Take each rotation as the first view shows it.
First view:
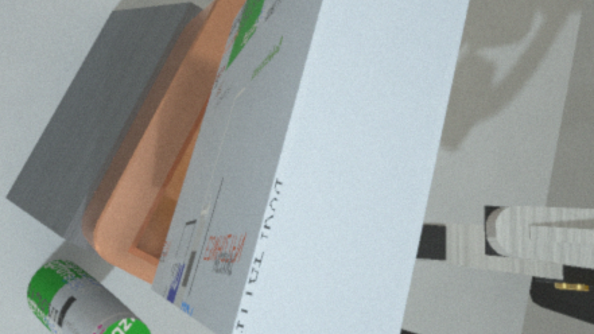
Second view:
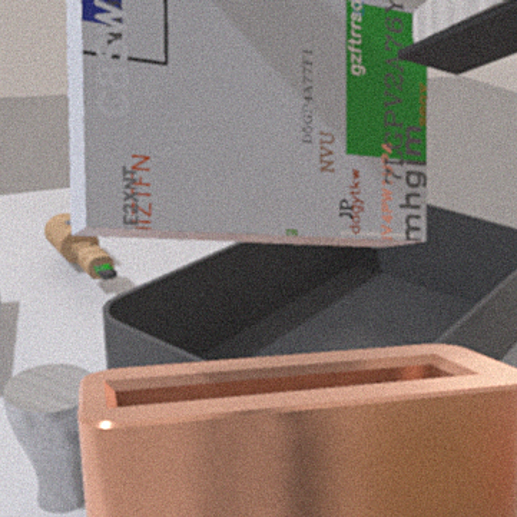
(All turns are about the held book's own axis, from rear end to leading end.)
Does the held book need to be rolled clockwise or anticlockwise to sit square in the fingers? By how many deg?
21° anticlockwise
